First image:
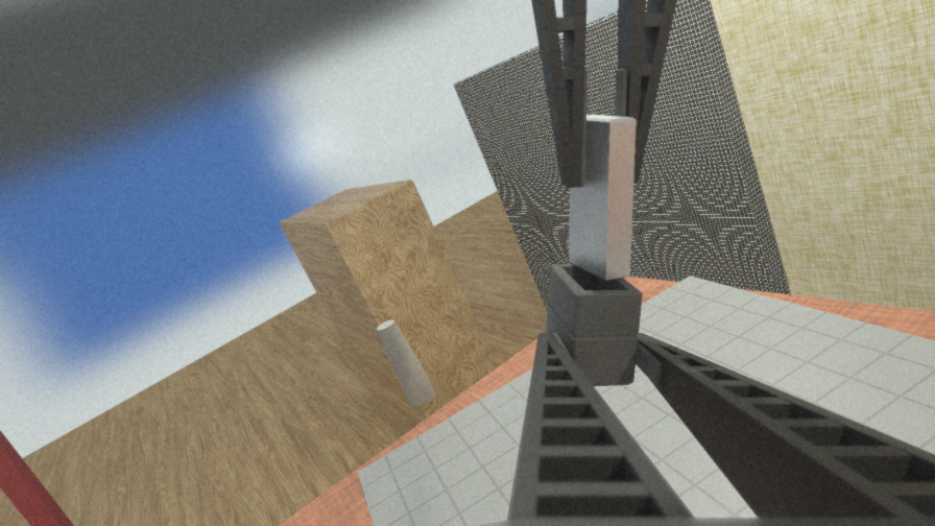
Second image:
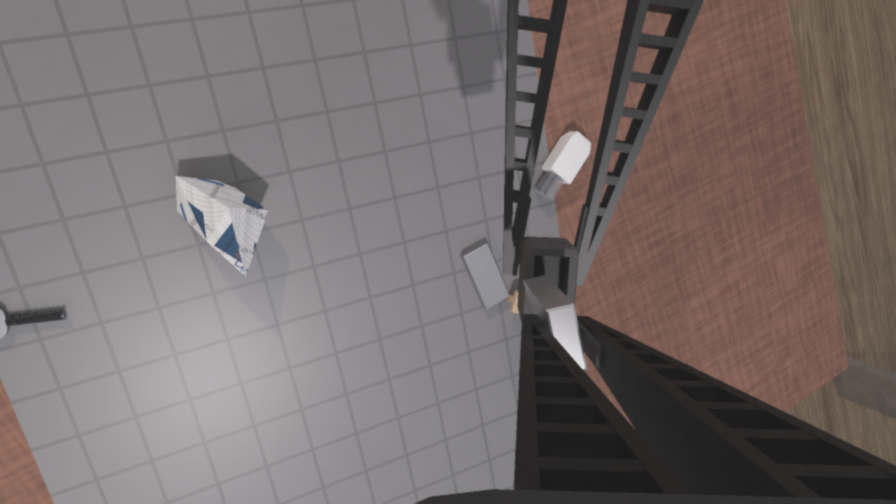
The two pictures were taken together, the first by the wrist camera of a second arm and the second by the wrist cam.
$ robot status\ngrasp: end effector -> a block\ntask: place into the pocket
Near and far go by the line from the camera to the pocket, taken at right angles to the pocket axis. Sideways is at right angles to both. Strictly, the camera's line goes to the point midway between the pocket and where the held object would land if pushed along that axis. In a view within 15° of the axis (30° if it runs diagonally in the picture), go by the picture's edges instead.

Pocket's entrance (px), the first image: (592, 277)
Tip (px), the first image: (598, 270)
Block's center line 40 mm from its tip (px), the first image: (601, 120)
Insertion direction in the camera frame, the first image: [-0.02, 0.96, 0.27]
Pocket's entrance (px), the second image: (550, 289)
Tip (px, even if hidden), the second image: (539, 303)
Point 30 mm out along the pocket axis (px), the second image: (563, 314)
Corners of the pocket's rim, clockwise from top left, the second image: (534, 255), (569, 256), (565, 322), (530, 320)
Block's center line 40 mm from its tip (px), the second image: (566, 339)
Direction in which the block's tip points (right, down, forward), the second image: [-0.01, -0.14, 0.99]
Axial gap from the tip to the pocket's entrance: 0.4 mm
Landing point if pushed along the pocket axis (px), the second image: (539, 303)
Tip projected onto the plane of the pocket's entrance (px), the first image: (598, 272)
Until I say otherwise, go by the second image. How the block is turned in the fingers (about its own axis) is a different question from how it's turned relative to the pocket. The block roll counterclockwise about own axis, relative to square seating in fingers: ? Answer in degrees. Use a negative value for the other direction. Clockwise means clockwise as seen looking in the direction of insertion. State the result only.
15.2
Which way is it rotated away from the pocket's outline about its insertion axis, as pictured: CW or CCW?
CCW
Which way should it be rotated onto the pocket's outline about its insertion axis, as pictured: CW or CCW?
CW
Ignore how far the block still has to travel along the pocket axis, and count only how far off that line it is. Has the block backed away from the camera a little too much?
Yes
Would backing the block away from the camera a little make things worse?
Yes
